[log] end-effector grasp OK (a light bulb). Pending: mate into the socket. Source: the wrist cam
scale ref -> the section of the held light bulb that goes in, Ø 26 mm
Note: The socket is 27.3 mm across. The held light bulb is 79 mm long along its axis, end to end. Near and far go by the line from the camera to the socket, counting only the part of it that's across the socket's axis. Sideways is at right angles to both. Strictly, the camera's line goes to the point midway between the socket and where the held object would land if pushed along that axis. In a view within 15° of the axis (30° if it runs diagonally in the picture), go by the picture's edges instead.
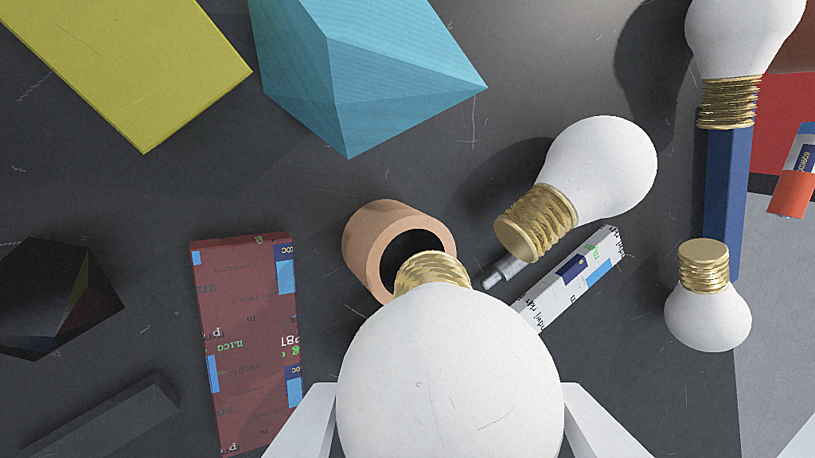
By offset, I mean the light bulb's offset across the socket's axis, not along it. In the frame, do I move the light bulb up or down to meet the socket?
up
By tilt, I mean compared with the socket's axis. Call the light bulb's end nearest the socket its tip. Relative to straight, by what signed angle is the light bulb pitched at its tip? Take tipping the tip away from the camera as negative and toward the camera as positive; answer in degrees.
-19°
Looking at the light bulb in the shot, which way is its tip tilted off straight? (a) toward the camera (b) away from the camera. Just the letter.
b
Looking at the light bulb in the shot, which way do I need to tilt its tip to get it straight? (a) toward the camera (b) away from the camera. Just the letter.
a
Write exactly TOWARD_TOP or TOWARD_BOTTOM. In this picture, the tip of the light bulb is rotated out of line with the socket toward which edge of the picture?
TOWARD_TOP
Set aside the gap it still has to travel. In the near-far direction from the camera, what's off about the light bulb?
It's too far from the camera.
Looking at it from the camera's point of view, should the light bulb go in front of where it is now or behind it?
front
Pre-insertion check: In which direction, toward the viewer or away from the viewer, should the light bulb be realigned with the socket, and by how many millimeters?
Toward the viewer, 3.2 mm
